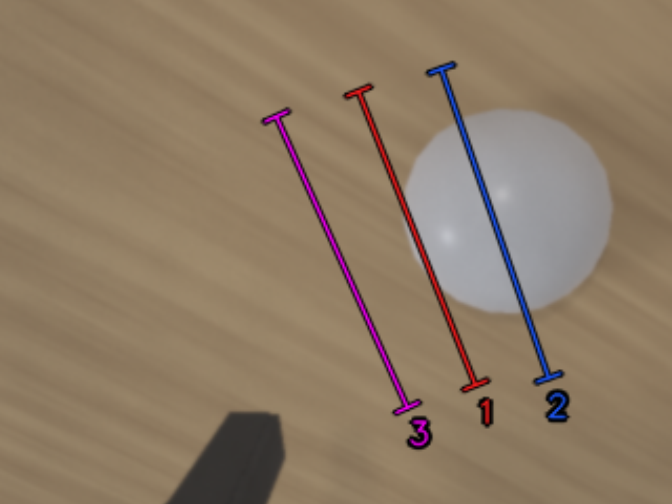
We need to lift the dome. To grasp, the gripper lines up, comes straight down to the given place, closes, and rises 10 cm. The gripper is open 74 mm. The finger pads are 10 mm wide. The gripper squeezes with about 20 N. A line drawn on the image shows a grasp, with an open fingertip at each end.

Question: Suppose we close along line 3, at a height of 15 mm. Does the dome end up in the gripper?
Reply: No
